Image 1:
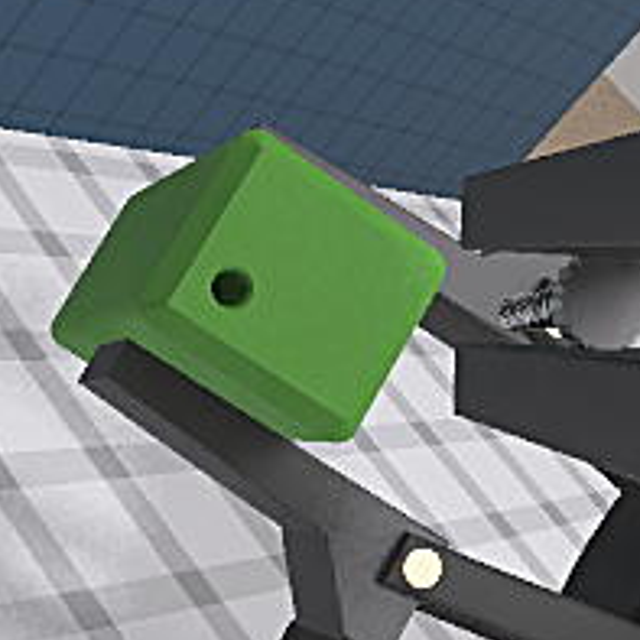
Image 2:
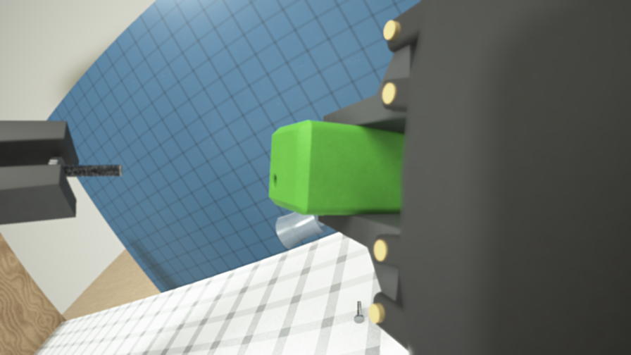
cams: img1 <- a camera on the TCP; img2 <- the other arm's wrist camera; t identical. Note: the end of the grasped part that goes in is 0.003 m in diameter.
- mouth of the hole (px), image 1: (230, 288)
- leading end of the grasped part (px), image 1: (514, 314)
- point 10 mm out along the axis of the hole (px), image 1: (259, 281)
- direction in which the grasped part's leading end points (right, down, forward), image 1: [-0.35, 0.04, 0.93]
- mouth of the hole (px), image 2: (274, 181)
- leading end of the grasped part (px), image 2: (121, 170)
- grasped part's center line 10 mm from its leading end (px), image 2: (83, 170)
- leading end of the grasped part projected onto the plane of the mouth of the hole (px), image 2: (288, 177)
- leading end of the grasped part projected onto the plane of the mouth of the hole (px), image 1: (334, 336)
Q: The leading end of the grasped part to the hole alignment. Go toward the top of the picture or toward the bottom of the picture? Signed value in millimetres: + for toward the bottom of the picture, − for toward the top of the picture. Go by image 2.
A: 1.4
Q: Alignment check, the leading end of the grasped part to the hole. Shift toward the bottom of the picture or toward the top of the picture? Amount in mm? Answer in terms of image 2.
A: 1.4 mm down
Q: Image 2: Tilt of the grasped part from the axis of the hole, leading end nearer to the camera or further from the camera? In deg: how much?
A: 4° nearer
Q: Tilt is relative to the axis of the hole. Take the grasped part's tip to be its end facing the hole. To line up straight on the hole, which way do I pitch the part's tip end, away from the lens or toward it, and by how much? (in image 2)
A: Away from the lens, 4°
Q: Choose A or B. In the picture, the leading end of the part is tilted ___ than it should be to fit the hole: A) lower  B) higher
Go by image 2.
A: B
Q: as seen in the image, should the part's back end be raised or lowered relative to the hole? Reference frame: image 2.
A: it should be raised.
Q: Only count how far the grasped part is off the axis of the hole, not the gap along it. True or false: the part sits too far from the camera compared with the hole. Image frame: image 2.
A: False
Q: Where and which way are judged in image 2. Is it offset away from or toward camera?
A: Toward
